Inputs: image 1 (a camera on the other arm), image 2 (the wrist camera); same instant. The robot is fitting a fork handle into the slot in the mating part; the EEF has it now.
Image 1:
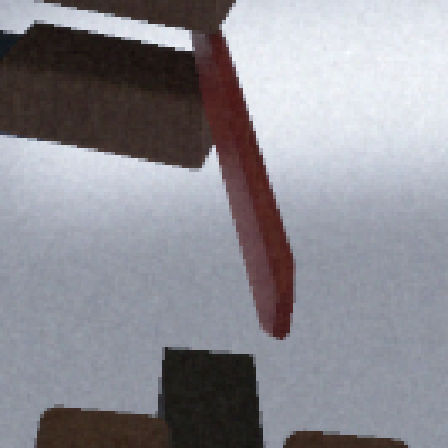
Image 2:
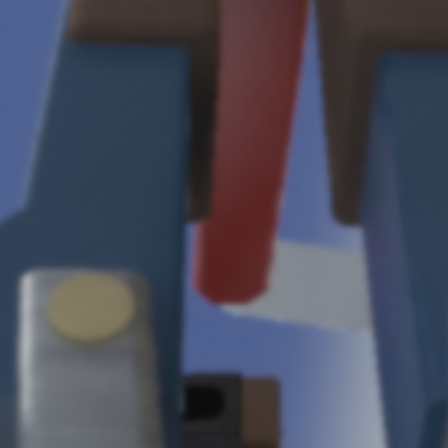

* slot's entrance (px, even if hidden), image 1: [200, 418]
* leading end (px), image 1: [283, 315]
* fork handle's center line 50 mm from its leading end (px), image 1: [227, 115]
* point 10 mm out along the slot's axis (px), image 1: [198, 368]
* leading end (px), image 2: [229, 298]
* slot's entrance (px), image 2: [180, 402]
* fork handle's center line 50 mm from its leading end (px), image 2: [252, 76]
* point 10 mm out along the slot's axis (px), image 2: [177, 364]
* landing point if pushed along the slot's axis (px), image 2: [230, 343]
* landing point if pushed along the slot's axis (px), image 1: [291, 368]
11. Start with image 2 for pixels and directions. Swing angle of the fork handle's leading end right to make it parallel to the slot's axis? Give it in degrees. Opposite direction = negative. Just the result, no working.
3
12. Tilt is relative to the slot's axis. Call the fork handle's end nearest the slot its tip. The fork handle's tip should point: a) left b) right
b
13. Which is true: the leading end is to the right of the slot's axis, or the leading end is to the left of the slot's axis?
right
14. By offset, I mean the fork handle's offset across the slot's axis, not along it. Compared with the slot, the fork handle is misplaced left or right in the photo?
Right
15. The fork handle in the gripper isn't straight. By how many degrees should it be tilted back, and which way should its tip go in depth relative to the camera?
5°, tip toward the camera
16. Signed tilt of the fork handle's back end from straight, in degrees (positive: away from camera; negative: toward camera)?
-5°
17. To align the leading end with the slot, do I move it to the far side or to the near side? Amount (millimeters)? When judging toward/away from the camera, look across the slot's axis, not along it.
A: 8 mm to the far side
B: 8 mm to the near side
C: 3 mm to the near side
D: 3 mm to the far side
B
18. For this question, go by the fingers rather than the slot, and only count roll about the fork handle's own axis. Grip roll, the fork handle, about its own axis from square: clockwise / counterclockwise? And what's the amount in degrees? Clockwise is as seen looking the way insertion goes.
0°
